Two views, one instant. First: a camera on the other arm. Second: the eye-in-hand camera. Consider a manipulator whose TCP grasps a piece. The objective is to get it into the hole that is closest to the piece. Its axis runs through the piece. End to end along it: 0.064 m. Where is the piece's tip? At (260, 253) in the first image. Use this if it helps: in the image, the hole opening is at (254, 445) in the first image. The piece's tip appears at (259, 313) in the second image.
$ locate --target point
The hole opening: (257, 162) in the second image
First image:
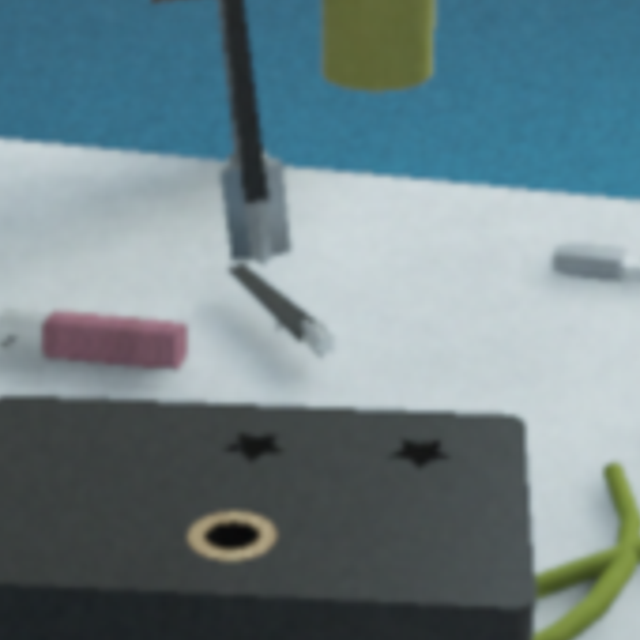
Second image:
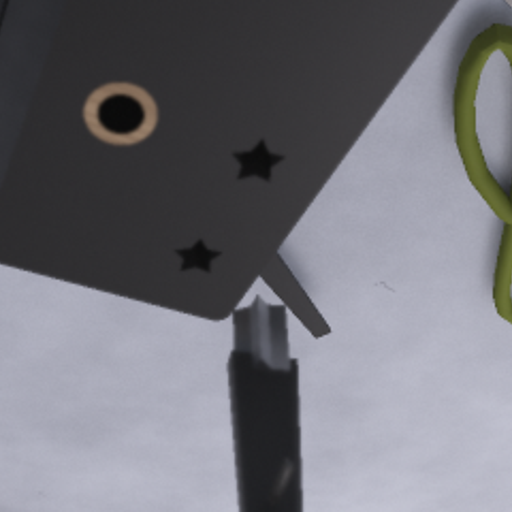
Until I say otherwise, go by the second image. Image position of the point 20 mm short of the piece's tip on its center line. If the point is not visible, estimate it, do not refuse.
(266, 427)

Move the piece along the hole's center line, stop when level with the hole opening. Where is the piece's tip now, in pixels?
(244, 166)

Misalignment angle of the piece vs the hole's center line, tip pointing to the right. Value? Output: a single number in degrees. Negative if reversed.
2

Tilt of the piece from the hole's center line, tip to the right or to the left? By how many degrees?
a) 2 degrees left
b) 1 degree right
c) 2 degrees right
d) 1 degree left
c

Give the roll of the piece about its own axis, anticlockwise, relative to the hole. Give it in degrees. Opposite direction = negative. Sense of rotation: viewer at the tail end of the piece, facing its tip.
14

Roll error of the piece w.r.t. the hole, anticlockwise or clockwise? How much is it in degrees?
14 degrees anticlockwise

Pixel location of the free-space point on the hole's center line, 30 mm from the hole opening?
(275, 327)

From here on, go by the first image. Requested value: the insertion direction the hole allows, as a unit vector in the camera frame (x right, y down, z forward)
[0.00, 0.89, 0.46]

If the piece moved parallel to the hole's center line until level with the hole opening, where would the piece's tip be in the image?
(264, 451)

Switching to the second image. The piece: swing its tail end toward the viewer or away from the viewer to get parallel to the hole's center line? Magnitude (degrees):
6 degrees away

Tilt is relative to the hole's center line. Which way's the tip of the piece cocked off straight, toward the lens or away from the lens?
Away

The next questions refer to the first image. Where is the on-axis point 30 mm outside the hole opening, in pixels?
(249, 226)
